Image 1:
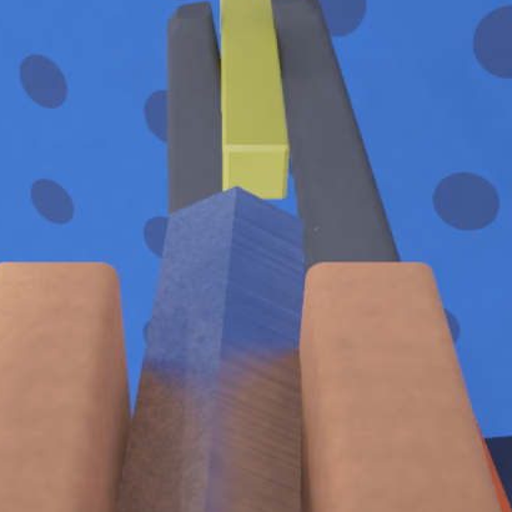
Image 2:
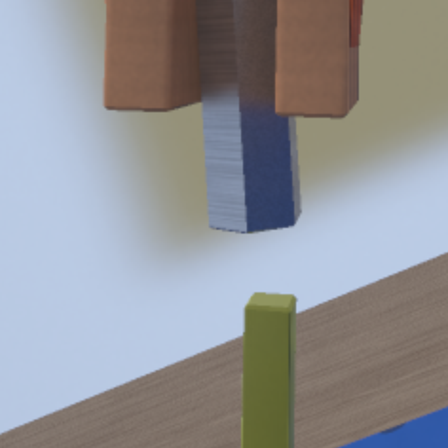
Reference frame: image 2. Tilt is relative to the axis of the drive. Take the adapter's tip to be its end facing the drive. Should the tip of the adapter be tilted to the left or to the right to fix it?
The tip should be tilted to the left.
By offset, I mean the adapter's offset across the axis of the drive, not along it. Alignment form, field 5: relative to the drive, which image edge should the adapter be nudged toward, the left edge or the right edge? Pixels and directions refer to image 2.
Right edge
